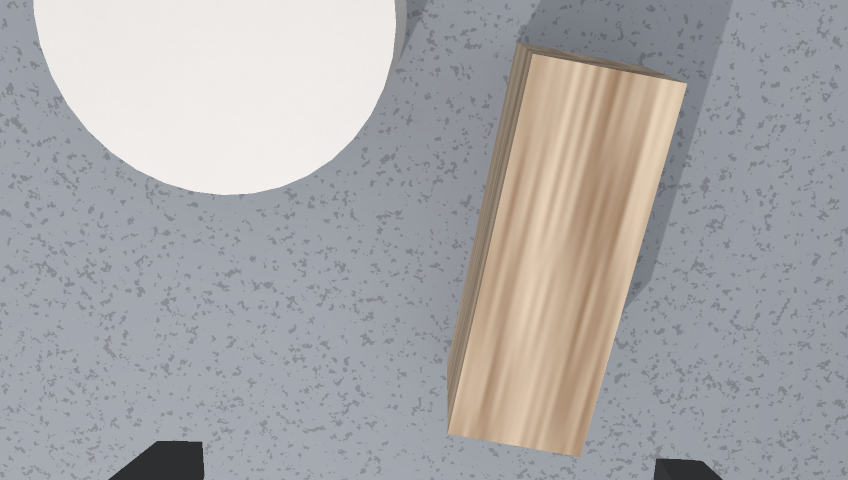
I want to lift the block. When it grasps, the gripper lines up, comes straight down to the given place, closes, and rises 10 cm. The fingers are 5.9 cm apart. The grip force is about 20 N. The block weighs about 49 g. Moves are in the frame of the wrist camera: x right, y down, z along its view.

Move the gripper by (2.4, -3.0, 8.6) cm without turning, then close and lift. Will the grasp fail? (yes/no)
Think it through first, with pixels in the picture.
Open fingertips: (402, 236) and (649, 244)
Their height above the table: 0.4 cm
Way in: clear.
The fingers overlap it by 2.9 cm from their tips.
Width at the pads: 3.1 cm
Once gripped, the pads press on it about 10° from head-on.
Weight: about 49 g
Center of mass: (548, 245), 0.3 cm horizontally from the middle of where it's gripped
The pads can hold that.
Answer: no

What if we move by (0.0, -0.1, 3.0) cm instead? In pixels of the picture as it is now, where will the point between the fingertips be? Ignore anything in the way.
(426, 408)

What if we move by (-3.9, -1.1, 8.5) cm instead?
(264, 320)

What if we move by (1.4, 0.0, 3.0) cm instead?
(506, 415)
